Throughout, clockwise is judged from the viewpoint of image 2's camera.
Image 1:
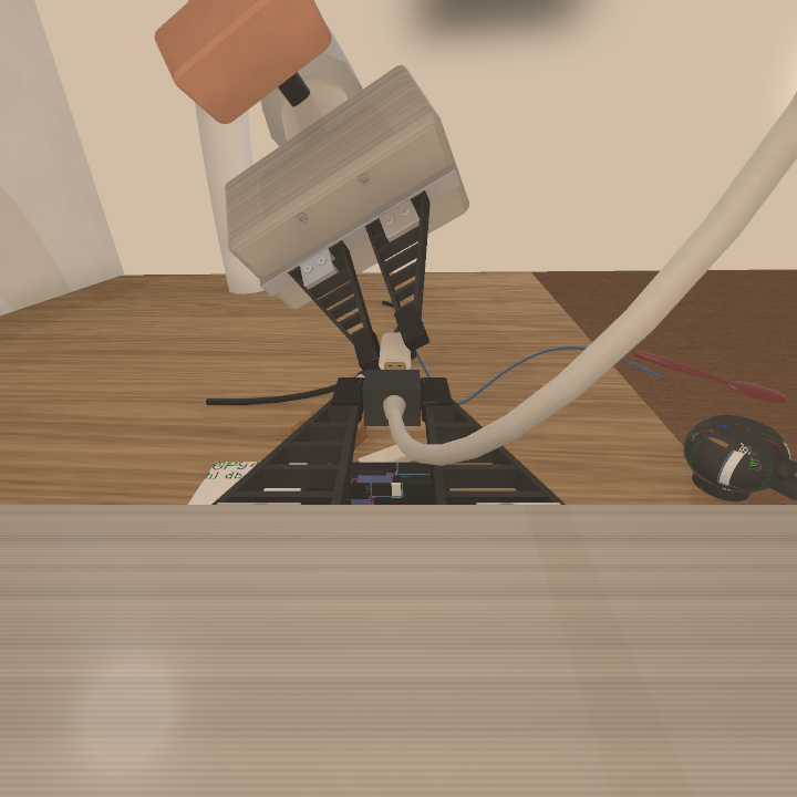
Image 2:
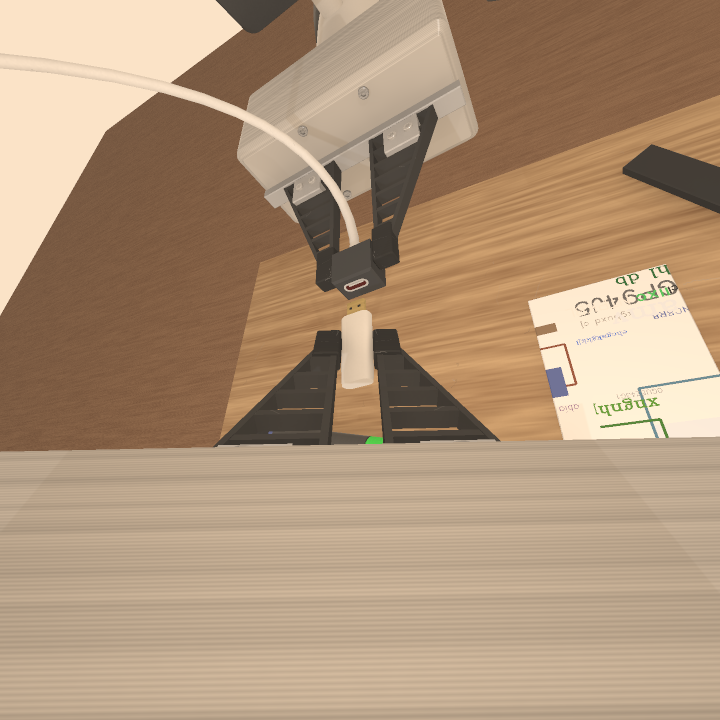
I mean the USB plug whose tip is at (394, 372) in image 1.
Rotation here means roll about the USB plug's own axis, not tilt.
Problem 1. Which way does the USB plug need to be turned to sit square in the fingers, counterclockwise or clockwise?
clockwise
